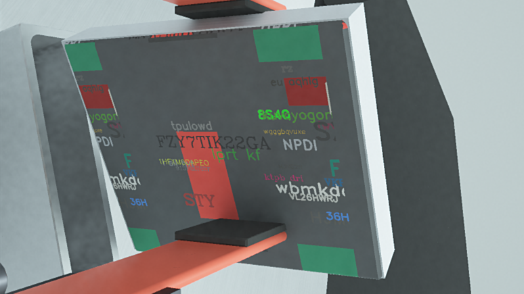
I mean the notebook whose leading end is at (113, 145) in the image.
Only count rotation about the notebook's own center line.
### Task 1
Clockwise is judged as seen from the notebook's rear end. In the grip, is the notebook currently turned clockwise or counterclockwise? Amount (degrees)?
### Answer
26 degrees counterclockwise
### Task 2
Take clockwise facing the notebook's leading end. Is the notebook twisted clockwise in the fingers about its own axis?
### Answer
yes
